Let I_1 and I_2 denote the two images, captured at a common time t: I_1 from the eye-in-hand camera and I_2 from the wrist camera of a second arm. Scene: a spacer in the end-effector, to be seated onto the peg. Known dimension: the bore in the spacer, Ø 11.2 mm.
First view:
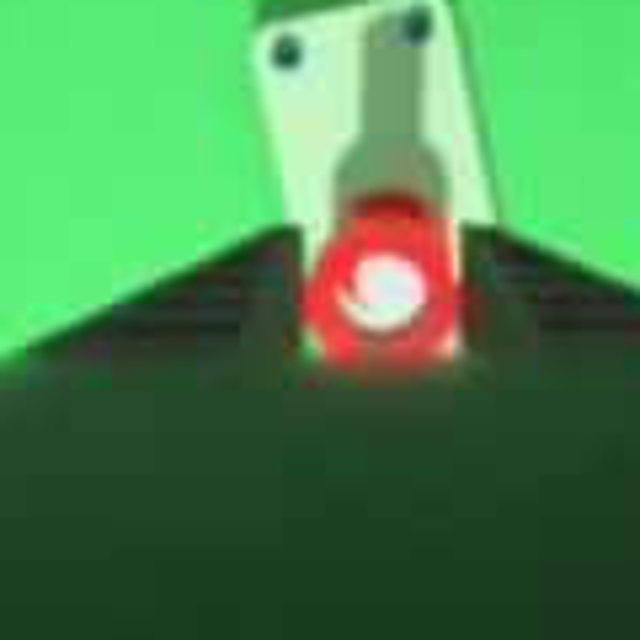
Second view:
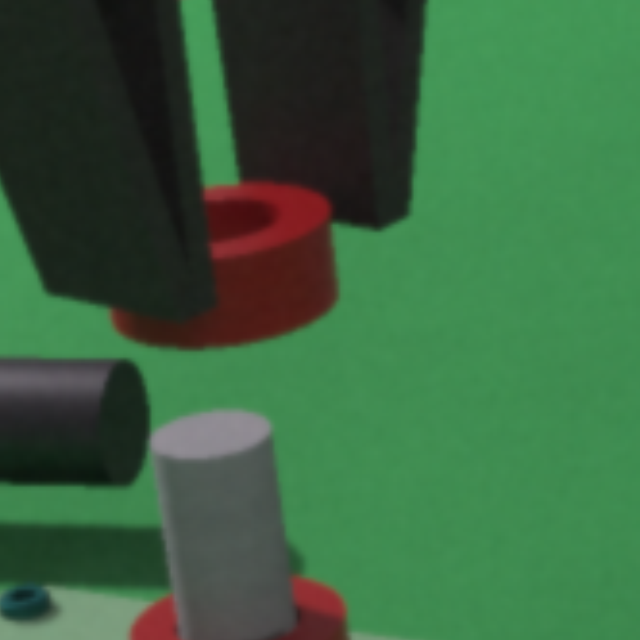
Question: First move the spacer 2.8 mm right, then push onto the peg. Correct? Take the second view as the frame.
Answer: No. That move goes the wrong way. Shift the spacer 2.8 mm left. Then guide it straight on.
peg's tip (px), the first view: (393, 282)
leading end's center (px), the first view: (381, 286)
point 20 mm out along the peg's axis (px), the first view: (397, 320)
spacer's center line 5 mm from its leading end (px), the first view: (381, 295)
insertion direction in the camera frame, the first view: [-0.02, -0.14, 0.99]
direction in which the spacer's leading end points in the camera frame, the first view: [-0.02, -0.14, 0.99]
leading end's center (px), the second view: (225, 308)
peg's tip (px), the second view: (210, 434)
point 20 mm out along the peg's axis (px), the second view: (177, 208)
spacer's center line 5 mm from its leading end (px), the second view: (217, 251)
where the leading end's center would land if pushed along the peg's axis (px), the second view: (243, 431)
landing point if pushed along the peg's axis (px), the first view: (380, 267)
